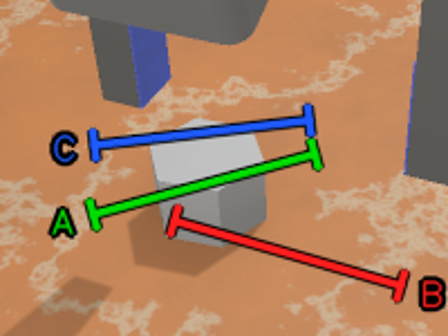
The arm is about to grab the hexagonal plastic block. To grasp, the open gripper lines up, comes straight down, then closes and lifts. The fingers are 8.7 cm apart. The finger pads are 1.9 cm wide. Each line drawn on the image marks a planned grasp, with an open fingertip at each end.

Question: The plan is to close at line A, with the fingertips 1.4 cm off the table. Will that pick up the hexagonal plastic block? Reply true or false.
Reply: true
